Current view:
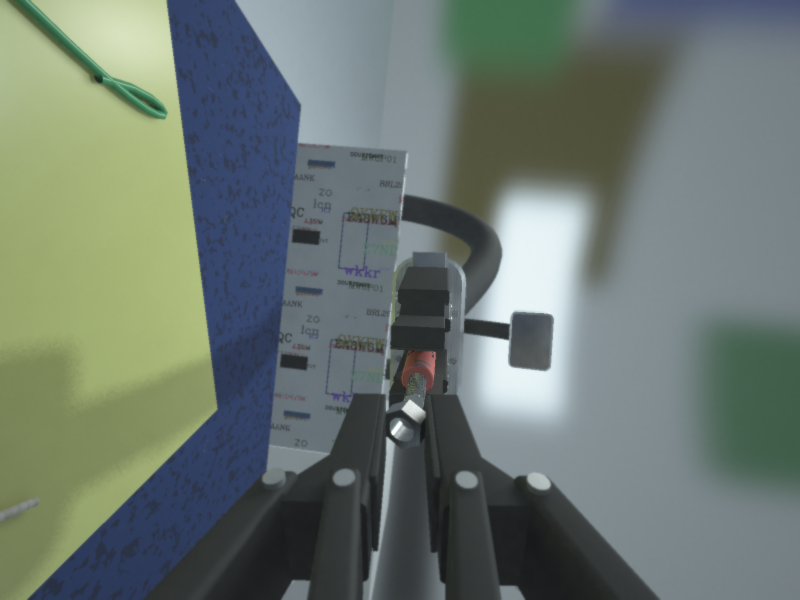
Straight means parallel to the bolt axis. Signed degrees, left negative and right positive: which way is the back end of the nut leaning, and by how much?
-17°
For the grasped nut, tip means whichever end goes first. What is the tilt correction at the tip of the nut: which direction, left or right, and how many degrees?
Left, 17°
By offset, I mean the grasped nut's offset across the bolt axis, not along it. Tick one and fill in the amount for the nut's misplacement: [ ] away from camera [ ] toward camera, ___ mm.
Toward camera, 2 mm
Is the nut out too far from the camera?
No
